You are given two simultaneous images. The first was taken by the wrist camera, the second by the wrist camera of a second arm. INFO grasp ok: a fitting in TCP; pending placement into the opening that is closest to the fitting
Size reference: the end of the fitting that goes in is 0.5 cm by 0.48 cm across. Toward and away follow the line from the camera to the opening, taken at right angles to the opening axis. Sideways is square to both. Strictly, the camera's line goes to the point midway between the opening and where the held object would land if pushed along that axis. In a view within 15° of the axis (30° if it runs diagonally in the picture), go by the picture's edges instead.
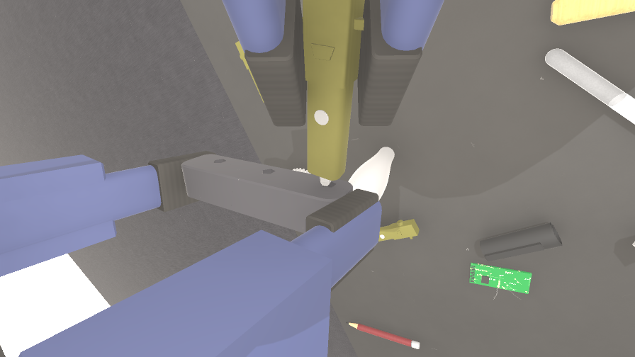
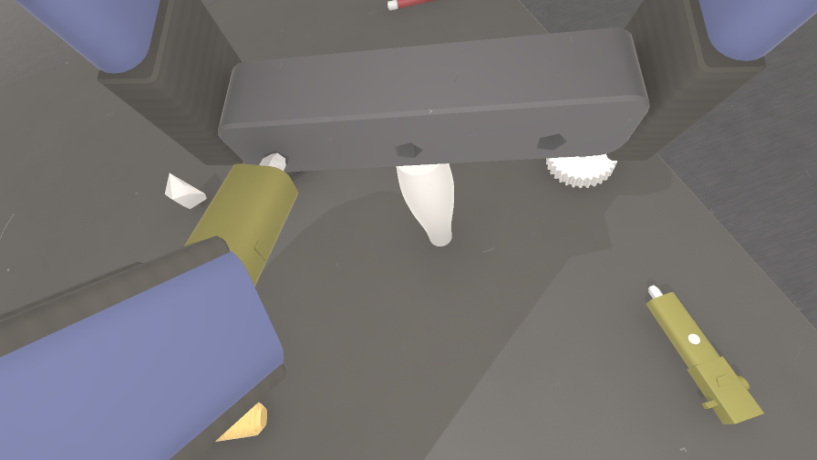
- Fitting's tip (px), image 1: (325, 183)
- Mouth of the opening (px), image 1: (328, 184)
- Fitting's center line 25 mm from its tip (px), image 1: (328, 123)
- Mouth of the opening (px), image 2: (277, 158)
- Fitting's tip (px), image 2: (278, 157)
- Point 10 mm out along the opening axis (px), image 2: (270, 199)
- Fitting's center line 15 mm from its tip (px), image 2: (248, 214)
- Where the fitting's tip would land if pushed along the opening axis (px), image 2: (278, 155)
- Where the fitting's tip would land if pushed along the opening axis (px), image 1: (325, 184)
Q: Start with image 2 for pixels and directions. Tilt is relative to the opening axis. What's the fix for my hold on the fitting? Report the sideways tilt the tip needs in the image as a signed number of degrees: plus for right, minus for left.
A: -14°
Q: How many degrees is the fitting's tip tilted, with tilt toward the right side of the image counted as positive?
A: 14°
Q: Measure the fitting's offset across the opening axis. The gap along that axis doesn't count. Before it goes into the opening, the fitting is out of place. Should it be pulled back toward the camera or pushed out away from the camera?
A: Pushed out
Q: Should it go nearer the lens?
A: No
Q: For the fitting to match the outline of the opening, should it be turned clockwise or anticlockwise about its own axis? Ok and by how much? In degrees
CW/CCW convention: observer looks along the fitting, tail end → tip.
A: Clockwise, 1°
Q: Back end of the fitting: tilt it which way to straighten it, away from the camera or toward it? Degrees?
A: Away from the camera, 6°
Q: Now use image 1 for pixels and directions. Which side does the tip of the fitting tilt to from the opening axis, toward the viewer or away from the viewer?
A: Away
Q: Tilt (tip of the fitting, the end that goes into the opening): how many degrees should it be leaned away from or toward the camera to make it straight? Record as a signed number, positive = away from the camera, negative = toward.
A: -15°
